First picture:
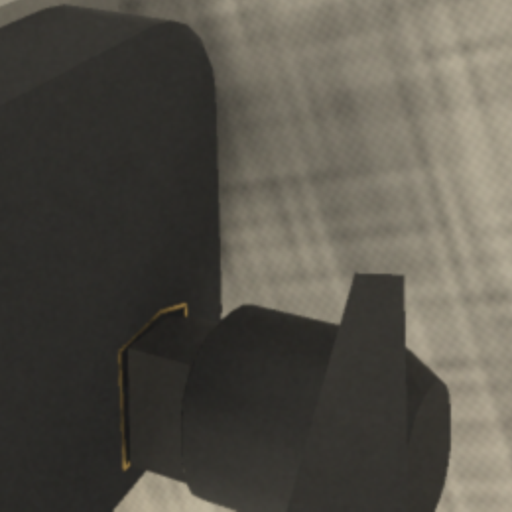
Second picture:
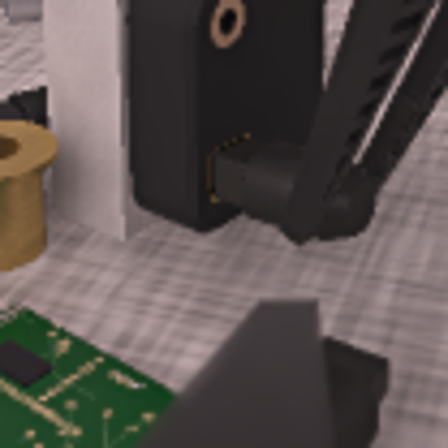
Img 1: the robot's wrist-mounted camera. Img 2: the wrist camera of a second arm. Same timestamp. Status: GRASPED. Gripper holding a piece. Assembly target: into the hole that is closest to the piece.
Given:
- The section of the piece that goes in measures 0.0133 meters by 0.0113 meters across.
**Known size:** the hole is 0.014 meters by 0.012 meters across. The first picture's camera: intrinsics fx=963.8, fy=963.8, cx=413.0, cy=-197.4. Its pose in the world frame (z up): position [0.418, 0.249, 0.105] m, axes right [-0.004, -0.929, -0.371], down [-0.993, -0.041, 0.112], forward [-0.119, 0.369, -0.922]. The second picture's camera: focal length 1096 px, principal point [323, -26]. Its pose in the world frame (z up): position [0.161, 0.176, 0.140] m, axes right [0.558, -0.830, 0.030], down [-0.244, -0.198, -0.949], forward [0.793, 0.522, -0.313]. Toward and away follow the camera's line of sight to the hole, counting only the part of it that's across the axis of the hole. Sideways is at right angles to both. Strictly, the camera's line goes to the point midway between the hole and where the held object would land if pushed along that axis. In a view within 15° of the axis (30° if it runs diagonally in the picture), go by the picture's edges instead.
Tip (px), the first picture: [159, 378]
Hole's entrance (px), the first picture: [155, 374]
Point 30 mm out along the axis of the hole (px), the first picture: [388, 447]
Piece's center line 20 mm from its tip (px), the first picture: [306, 420]
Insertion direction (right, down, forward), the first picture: [-0.93, -0.04, 0.37]
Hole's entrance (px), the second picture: [227, 168]
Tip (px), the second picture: [229, 169]
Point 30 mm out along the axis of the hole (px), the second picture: [336, 209]
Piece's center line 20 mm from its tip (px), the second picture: [304, 190]
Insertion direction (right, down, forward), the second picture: [-0.83, -0.20, 0.52]
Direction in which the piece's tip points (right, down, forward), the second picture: [-0.86, -0.15, 0.48]
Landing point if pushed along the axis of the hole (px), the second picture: [227, 168]
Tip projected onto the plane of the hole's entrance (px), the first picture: [154, 376]
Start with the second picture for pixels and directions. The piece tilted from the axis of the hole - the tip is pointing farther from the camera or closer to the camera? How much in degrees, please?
2° closer
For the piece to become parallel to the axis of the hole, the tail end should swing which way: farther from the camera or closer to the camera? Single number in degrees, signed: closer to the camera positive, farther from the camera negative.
+2
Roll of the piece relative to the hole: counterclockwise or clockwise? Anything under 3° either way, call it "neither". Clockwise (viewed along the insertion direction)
Clockwise
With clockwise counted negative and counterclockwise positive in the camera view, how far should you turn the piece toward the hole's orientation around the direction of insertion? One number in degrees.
+6°
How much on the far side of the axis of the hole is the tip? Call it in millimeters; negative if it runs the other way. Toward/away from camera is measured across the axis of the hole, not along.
0
